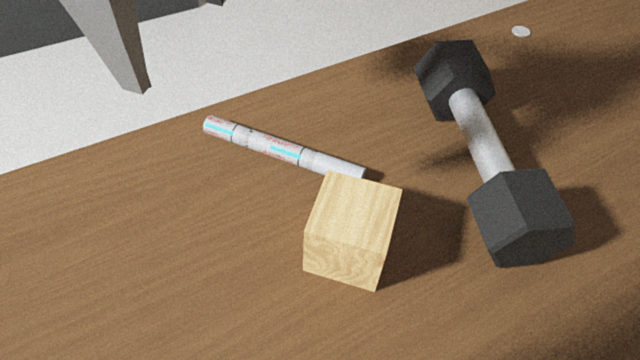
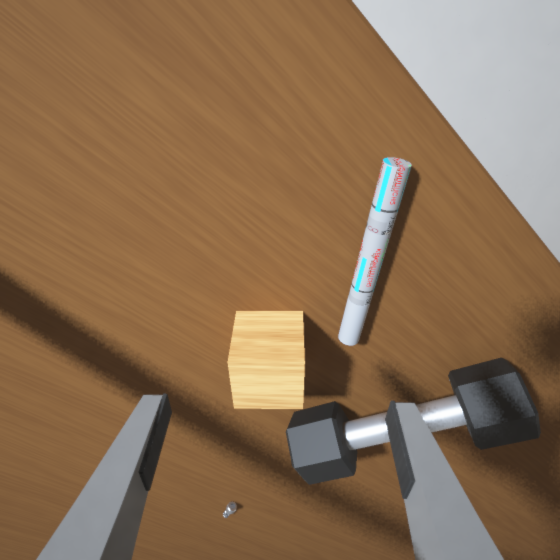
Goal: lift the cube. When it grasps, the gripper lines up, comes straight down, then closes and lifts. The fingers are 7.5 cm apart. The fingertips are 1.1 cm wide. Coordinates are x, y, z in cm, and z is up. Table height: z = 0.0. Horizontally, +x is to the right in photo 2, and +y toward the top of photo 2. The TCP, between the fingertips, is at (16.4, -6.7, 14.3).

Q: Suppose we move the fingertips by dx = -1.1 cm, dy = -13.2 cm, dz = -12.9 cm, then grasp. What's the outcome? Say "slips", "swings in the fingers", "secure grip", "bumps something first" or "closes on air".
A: secure grip

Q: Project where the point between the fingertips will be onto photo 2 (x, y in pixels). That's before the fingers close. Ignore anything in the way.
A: (269, 367)

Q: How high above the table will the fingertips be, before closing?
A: 1.4 cm

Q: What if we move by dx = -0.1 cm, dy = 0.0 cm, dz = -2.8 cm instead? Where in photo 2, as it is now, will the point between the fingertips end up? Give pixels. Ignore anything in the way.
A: (277, 346)

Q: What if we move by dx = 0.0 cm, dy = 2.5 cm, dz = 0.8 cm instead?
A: (277, 375)

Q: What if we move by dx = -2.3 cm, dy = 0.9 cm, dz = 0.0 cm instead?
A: (209, 388)

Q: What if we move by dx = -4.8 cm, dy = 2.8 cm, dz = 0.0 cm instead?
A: (119, 348)

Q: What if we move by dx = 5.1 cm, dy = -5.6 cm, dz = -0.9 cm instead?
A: (393, 465)

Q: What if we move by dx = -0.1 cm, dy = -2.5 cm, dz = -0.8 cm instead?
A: (275, 426)

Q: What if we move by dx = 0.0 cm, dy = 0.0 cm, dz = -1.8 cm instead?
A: (279, 365)

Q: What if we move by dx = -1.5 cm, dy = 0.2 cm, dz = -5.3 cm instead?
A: (248, 301)
